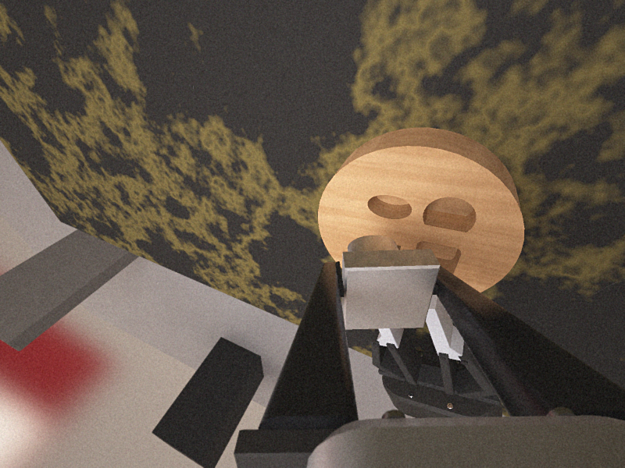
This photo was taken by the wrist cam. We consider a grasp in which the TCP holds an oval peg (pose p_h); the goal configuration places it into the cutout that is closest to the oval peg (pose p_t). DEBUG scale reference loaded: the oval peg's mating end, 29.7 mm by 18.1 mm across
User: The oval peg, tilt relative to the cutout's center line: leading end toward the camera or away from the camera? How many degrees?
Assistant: 12° away

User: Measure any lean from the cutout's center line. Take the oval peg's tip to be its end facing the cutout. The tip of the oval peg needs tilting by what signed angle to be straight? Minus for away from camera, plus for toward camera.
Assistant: +12°

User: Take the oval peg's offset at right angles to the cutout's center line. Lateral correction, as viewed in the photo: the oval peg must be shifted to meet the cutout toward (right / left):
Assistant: Right

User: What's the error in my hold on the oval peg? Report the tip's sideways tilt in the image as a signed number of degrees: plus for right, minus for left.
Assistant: -22°

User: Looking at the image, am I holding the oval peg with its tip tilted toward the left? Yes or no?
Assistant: Yes
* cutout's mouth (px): (389, 207)
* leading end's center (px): (371, 247)
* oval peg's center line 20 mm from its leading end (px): (378, 268)
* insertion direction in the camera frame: [0.40, -0.60, 0.69]
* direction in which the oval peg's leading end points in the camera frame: [0.01, -0.55, 0.84]
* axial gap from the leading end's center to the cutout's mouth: 45.0 mm
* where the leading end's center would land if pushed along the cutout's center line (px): (387, 207)
